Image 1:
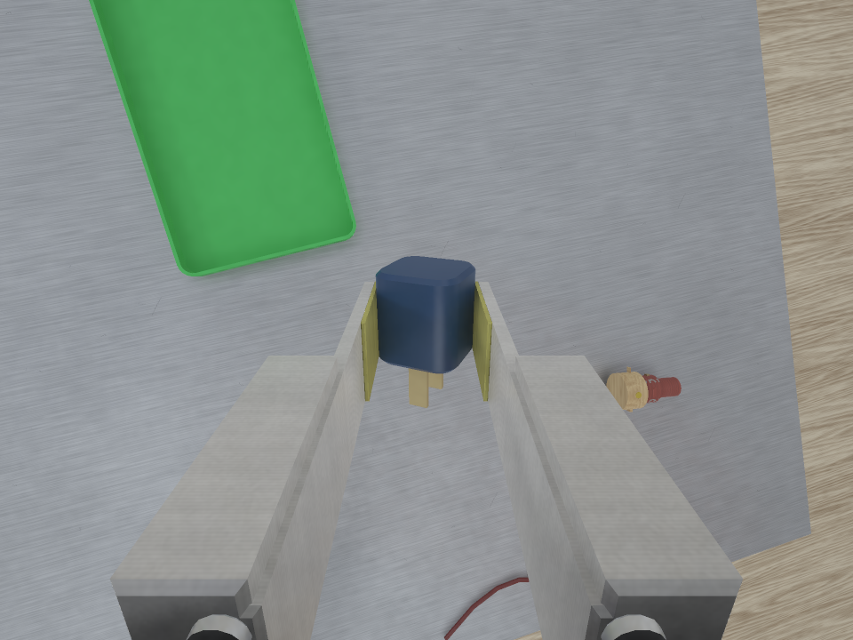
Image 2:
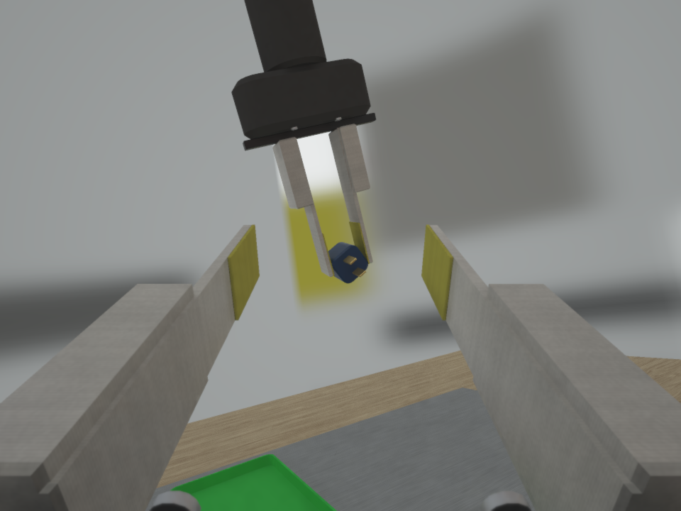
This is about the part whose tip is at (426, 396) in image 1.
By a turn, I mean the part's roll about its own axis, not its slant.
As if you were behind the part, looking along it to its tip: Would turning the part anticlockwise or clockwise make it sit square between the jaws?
anticlockwise

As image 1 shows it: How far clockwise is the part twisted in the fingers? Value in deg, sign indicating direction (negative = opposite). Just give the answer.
23

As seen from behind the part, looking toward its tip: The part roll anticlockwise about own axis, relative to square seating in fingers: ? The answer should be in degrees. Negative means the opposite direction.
-23

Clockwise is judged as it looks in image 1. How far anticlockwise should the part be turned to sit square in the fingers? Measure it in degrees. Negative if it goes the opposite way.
23

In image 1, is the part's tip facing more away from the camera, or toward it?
away
